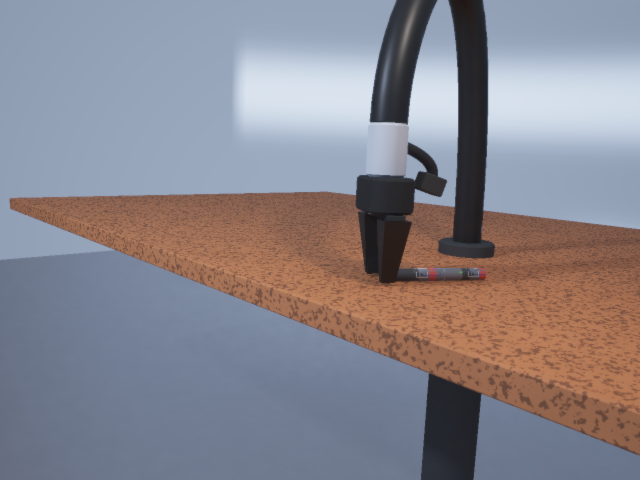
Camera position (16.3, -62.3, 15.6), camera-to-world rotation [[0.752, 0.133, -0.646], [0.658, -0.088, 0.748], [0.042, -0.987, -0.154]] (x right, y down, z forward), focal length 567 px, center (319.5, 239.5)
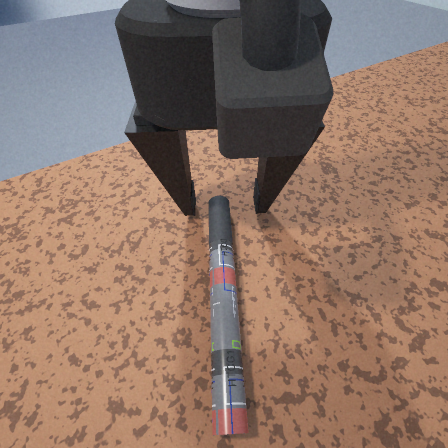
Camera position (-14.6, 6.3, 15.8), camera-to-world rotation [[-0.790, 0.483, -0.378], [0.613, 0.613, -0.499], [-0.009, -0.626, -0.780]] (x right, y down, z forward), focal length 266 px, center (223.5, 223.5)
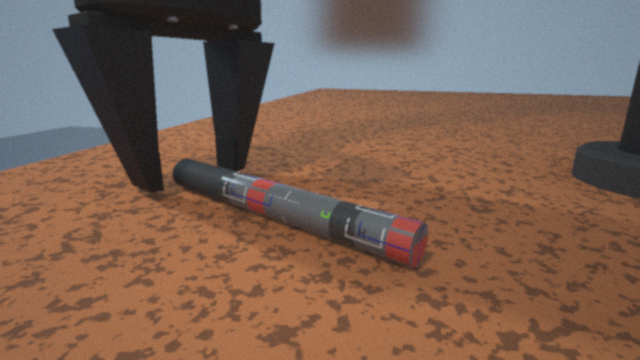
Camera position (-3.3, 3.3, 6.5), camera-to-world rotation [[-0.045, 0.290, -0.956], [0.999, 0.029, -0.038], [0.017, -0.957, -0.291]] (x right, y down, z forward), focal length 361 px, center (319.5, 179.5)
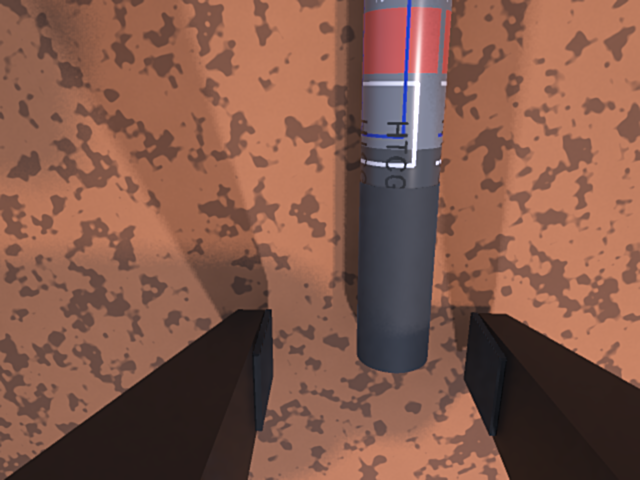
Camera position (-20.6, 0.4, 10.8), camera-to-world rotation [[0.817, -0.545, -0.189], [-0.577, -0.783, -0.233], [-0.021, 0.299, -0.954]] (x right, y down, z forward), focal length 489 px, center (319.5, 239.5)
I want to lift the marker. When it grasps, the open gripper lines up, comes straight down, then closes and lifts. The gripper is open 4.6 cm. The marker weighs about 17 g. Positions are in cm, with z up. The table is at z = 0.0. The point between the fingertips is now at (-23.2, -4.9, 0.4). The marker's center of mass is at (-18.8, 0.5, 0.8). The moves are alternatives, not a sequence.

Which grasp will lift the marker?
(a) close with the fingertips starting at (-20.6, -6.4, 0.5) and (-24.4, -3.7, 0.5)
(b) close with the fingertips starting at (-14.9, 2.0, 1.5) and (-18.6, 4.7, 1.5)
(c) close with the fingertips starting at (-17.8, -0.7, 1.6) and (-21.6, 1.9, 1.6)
(a)

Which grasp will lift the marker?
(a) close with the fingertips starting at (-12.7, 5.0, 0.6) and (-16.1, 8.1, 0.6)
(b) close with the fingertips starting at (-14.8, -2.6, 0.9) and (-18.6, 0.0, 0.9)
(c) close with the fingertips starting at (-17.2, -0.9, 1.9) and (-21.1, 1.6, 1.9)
(a)

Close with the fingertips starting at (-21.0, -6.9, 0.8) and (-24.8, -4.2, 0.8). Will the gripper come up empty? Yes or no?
No

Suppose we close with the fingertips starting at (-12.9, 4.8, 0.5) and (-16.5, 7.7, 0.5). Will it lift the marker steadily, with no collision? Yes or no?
Yes

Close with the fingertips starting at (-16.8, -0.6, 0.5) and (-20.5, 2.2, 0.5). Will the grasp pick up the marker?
Yes

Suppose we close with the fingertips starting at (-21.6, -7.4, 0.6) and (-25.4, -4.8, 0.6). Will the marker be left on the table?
Yes

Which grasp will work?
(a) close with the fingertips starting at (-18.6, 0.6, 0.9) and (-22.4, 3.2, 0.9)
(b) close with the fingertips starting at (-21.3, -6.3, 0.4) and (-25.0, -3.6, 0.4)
(b)

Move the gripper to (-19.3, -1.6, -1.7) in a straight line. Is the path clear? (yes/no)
no

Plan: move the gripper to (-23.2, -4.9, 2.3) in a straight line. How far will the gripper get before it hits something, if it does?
All the way
